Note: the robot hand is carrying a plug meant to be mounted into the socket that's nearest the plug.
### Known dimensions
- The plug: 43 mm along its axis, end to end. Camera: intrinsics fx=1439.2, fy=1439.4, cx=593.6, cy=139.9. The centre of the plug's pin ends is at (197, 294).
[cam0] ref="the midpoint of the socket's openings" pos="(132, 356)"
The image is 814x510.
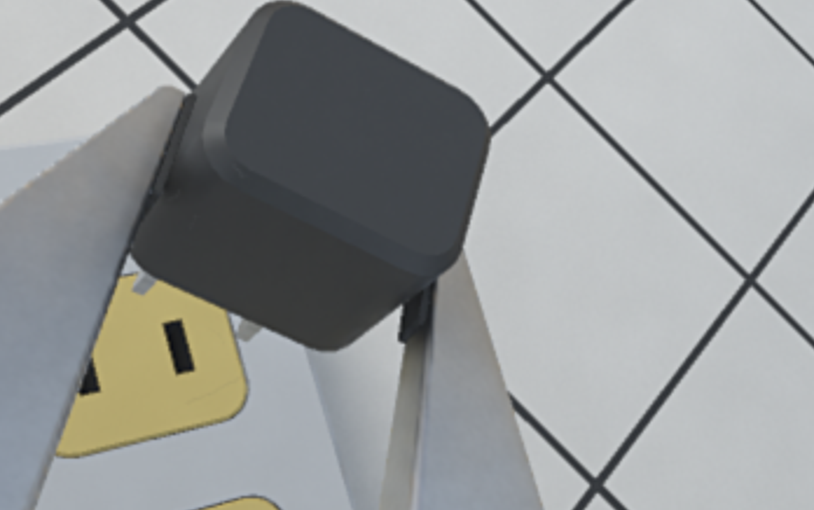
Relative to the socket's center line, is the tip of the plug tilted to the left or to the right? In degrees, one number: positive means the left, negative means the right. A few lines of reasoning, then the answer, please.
Tip at (197, 294)
30 mm back along its center line: (305, 186)
If it were straight, that would be at (272, 189)
The difference has a component of 32.9 px to the right
At about 10.14 px/mm, that's 32.9 / 10.14 = 3.2 mm
Its top leans asin(3.2 / 30) = 6° that way, so its tip points to the left
Answer: 6
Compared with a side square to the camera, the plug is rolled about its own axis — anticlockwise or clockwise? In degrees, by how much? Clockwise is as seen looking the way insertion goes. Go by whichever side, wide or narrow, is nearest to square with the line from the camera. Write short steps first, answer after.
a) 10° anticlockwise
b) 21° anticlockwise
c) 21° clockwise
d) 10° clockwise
Across its tip, its midline runs from (139, 268) to (254, 320)
Square to the camera, that would run from (151, 251) to (243, 337)
So it's rolled about 21° anticlockwise
Answer: b
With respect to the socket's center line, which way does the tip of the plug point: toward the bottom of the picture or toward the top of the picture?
down
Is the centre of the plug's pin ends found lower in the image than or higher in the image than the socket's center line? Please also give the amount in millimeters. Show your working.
Tip at (197, 294), socket at (132, 356)
Gap along the axis ≈ 35.0 mm
Pushed straight in, it lands at (133, 384)
Its miss has a component of 27.1 px toward the bottom of the picture
Scale that way ≈ 7.26 px/mm
Offset = 27.1 / 7.26 = 3.7 mm
Answer: lower, 3.7 mm
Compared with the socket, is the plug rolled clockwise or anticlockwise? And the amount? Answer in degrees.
clockwise, 35°
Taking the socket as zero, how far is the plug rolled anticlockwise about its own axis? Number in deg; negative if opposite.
-35
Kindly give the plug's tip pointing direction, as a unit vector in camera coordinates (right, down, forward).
[-0.55, 0.43, 0.71]
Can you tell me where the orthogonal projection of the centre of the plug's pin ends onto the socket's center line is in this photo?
(195, 263)
